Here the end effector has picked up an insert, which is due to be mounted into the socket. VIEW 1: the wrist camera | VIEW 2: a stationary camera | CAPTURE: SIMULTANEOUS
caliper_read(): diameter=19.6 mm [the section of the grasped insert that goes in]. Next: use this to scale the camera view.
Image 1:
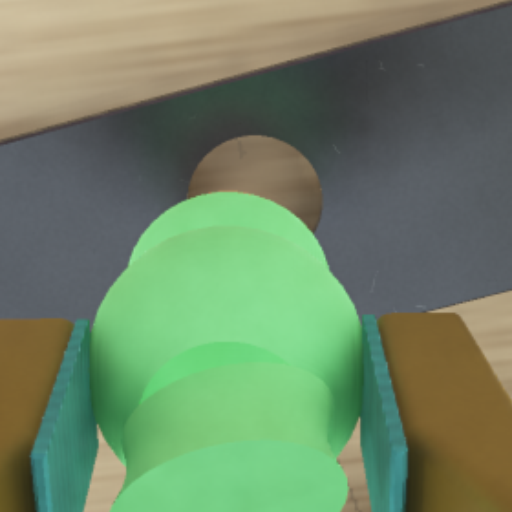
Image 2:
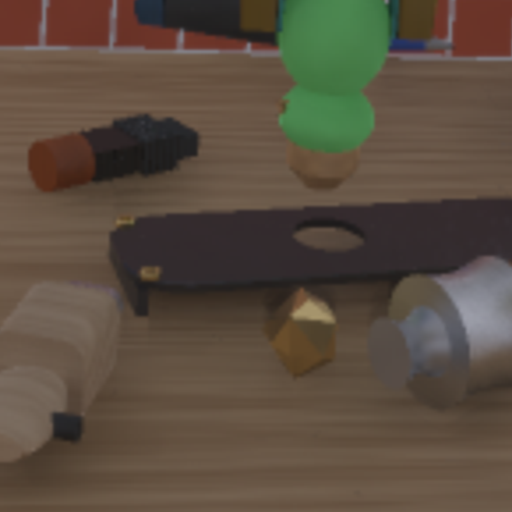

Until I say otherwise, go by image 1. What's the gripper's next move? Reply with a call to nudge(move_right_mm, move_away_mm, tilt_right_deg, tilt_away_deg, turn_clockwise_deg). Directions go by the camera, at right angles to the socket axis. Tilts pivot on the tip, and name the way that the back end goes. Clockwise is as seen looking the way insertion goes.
nudge(3.6, -2.4, -1, 0, 0)
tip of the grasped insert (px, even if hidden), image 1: (228, 248)
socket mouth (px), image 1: (255, 202)
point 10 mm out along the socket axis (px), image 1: (255, 222)
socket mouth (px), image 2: (329, 234)
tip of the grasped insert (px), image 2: (320, 183)
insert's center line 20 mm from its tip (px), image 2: (326, 111)
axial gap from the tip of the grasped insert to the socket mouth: 14.8 mm
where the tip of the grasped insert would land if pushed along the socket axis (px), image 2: (315, 237)
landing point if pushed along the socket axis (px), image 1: (230, 217)
